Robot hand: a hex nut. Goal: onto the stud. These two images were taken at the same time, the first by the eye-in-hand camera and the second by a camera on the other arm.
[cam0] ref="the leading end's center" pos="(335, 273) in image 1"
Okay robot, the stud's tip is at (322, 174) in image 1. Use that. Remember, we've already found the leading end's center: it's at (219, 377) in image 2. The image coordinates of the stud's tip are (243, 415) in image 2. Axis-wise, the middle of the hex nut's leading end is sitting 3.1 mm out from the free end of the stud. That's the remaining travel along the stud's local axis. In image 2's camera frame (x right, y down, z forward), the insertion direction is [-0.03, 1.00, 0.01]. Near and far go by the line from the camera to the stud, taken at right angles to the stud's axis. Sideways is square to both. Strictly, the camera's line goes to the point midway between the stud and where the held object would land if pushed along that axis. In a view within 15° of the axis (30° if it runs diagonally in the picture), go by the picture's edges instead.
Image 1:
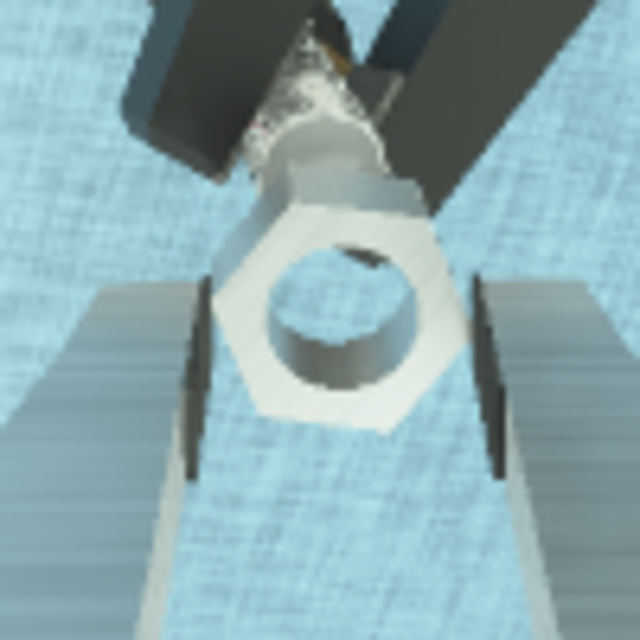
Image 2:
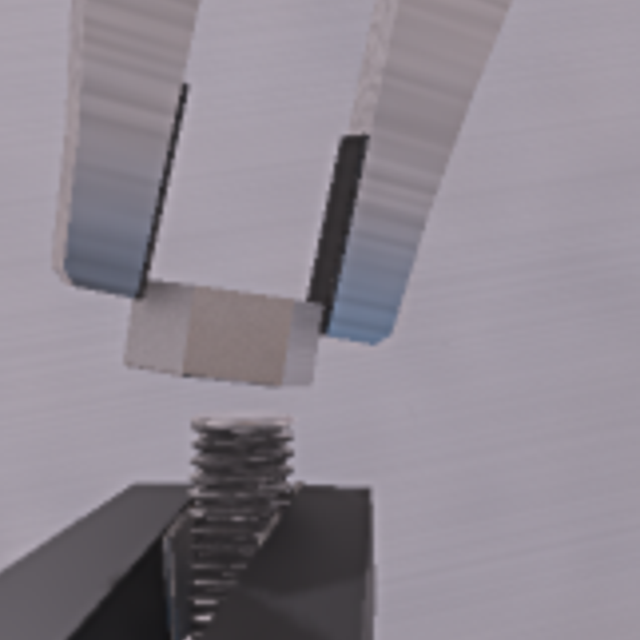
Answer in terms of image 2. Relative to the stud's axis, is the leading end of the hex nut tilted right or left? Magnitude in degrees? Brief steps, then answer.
Leading end at (219, 377)
10 mm back along its center line: (234, 277)
If it were straight, that would be at (222, 275)
The difference has a component of 11.7 px right
At about 10.43 px/mm, that's 11.7 / 10.43 = 1.1 mm
Its rear end leans asin(1.1 / 10) = 6° that way, so its leading end points left
Answer: 6° left

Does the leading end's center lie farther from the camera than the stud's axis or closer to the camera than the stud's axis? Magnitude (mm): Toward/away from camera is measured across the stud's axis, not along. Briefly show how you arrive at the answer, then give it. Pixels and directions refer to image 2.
Image 2: leading end at (219, 377), stud at (243, 415)
Image 1: leading end at (335, 273), stud at (322, 174)
Let g be the gap along the axis, d the offset away from image 2's camera, and s the offset to the right in image 2
s ≈ -2.3 mm
In image 2 it looks 3.7 mm out along the axis: 1.0 g + 0.09 d = 3.7
In image 1 it looks -2.5 mm across the axis (right is positive): -0.68 d - 0.73 s = -2.5
Solving: g = 3.1 mm, d = 6.1 mm
Answer: 6.1 mm farther
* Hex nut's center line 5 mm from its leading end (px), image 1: (339, 299)
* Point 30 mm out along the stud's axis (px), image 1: (406, 338)
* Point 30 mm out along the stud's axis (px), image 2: (252, 96)
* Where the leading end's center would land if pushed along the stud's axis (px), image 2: (218, 408)
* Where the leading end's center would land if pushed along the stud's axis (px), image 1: (327, 258)
